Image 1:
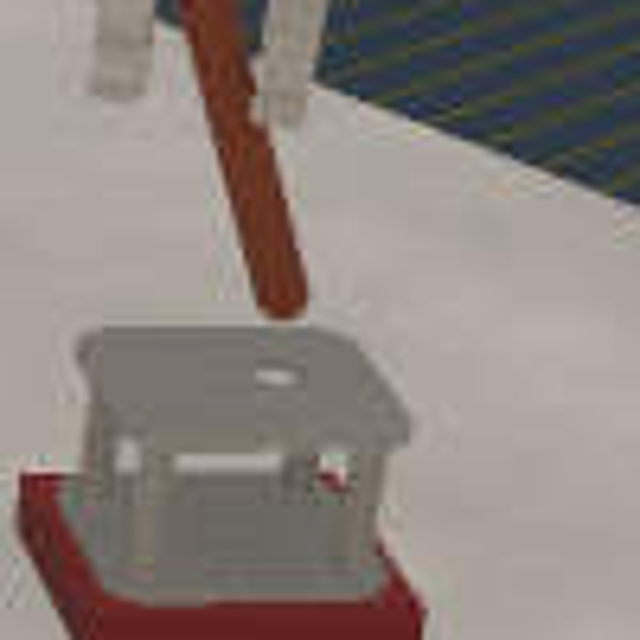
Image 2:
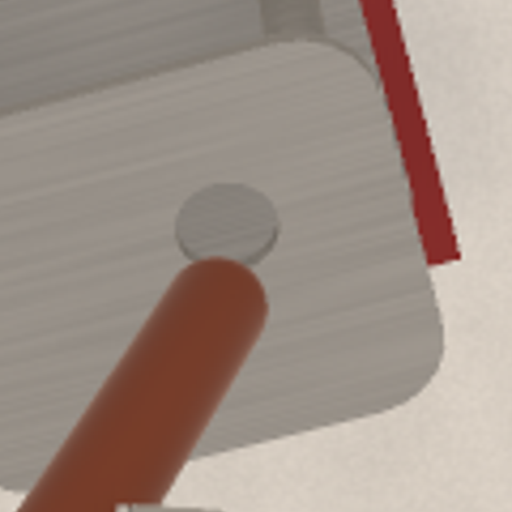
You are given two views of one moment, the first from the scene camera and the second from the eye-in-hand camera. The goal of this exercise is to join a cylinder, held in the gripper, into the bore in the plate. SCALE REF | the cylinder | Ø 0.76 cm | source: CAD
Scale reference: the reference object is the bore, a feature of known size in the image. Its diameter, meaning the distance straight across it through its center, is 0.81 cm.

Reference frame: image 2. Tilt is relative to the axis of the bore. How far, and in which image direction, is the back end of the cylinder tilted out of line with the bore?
21° to the left
